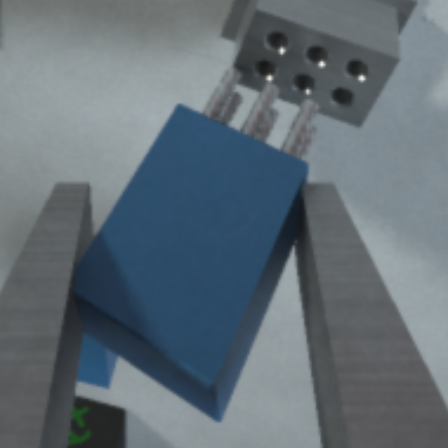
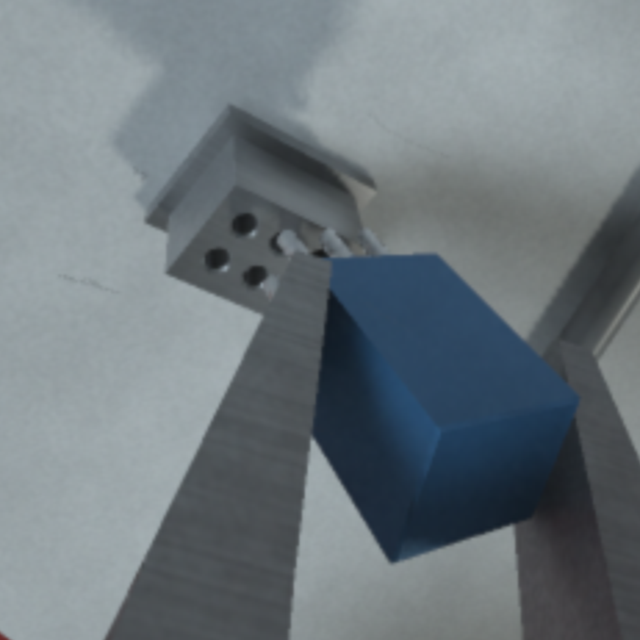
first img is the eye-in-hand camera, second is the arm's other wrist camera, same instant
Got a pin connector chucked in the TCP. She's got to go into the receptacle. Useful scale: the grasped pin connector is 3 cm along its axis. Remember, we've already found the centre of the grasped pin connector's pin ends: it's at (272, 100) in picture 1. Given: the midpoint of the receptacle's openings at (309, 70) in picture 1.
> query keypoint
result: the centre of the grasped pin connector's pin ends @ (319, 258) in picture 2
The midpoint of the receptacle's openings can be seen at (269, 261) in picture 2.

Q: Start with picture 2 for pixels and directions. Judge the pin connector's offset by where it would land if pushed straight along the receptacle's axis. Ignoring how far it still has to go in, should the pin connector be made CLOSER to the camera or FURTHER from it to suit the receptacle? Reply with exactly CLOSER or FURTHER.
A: FURTHER

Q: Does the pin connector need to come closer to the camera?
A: No.

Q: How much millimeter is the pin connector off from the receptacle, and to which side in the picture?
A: 5.4 mm to the right

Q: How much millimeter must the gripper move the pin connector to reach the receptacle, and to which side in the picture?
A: 5.4 mm to the left

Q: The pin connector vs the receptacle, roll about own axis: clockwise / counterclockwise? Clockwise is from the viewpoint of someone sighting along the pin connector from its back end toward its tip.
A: Counterclockwise
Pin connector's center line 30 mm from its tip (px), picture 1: (143, 352)
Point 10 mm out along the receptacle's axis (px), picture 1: (304, 135)
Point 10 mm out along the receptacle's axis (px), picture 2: (275, 332)
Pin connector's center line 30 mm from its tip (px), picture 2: (490, 473)
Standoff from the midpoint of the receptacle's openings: 0.25 cm
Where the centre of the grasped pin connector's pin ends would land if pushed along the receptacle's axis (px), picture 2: (316, 242)
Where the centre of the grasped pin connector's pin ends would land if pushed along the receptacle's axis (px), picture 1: (274, 85)
